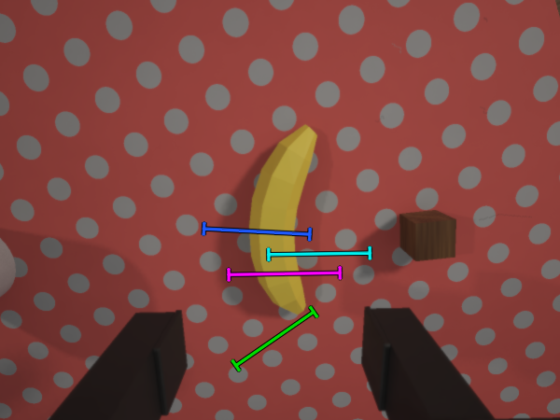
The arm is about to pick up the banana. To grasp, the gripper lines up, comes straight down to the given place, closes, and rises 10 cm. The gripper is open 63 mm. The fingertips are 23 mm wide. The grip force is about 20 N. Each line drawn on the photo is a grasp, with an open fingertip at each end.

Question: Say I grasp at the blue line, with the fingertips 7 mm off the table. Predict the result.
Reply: It's held firmly, and lifts cleanly.
